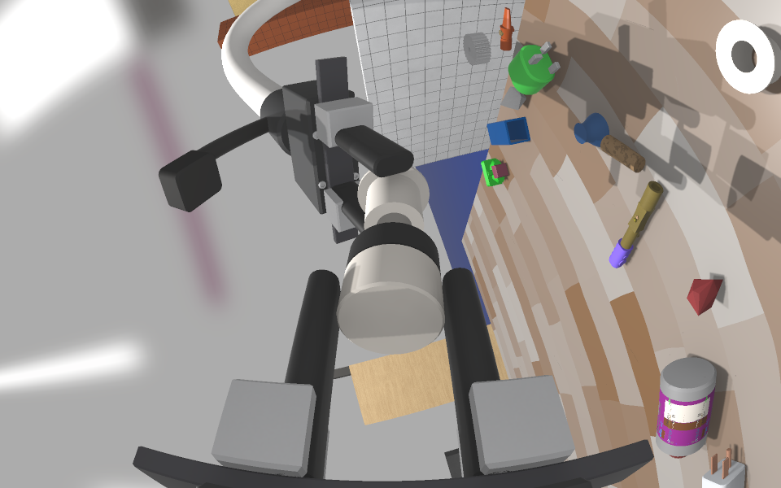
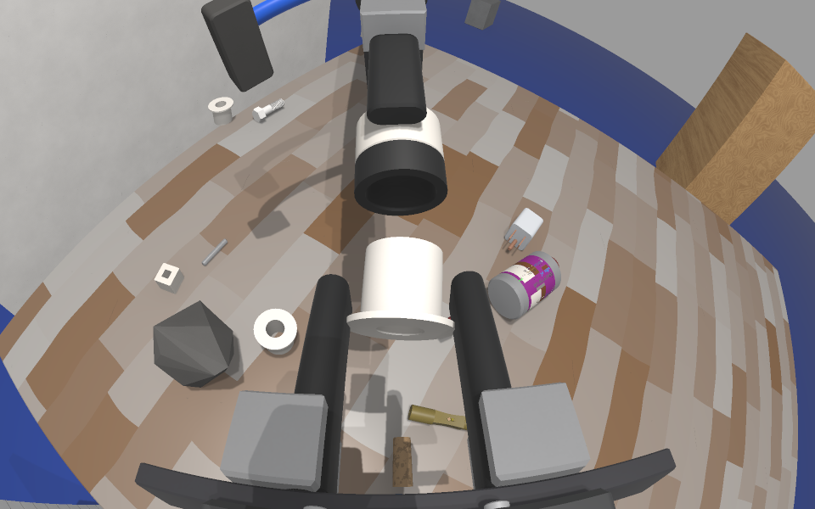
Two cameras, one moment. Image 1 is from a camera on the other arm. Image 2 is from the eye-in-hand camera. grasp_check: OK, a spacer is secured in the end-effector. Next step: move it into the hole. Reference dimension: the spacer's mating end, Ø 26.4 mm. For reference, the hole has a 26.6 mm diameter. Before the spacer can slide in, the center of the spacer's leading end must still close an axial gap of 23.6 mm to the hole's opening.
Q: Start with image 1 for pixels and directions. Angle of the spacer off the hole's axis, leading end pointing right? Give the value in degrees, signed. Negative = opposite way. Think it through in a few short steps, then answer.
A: Leading end at (394, 227)
20 mm back along its center line: (393, 201)
If it were straight, that would be at (395, 204)
The difference has a component of 2.1 px left
At about 2.06 px/mm, that's 2.1 / 2.06 = 1.0 mm
Its tail end leans asin(1.0 / 20) = 3° that way, so its leading end points right
=> 3

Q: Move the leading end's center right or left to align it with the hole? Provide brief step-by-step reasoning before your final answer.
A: Leading end at (394, 227), hole at (393, 260)
Gap along the axis ≈ 23.6 mm
Pushed straight in, it lands at (392, 260)
Its miss has a component of 1.8 px left
Scale that way ≈ 2.6 px/mm
Offset = 1.8 / 2.6 = 0.7 mm
=> right

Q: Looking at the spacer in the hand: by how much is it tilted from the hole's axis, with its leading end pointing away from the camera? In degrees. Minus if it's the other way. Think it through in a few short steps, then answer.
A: Leading end at (394, 227)
20 mm back along its center line: (393, 201)
If it were straight, that would be at (395, 204)
The difference has a component of 3.2 px closer to the camera
At about 1.79 px/mm, that's 3.2 / 1.79 = 1.8 mm
Its tail end leans asin(1.8 / 20) = 5° that way, so its leading end points farther from the camera
=> 5
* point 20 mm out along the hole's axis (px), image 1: (395, 231)
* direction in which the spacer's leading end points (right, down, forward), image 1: [0.00, 0.66, -0.75]
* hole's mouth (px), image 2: (401, 194)
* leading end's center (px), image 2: (404, 253)
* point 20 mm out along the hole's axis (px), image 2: (403, 244)
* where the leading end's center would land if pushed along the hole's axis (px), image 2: (401, 193)

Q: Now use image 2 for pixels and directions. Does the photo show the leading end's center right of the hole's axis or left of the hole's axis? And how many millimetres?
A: 0.2 mm right
